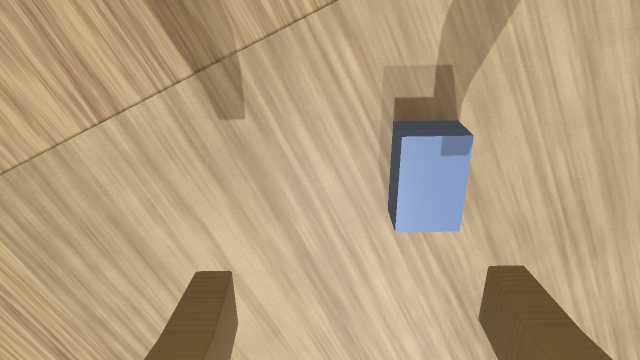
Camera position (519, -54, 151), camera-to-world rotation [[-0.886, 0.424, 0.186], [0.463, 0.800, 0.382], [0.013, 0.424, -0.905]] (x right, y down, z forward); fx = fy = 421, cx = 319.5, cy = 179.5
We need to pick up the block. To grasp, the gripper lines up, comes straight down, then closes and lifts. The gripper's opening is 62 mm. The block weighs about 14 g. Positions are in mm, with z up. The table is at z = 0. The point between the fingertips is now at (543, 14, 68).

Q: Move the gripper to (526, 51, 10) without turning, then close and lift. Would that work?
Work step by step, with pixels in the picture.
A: Open fingertips: (343, 248) and (498, 246)
Their height above the table: 10 mm
Way in: clear.
Between the pads: nothing. They close 3 mm to the side of it.
Answer: No.

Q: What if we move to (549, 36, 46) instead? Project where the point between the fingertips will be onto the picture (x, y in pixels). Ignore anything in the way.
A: (364, 305)

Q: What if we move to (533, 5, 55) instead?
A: (371, 226)
